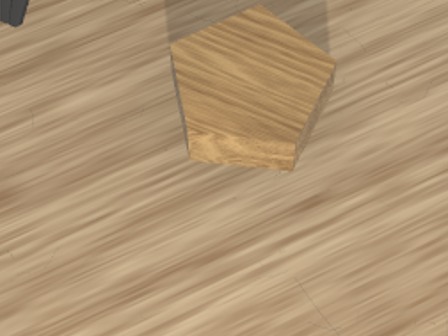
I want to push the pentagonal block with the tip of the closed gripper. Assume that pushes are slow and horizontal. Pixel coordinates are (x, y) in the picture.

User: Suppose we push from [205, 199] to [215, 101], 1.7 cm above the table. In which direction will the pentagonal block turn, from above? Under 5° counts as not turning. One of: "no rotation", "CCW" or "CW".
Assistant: CW
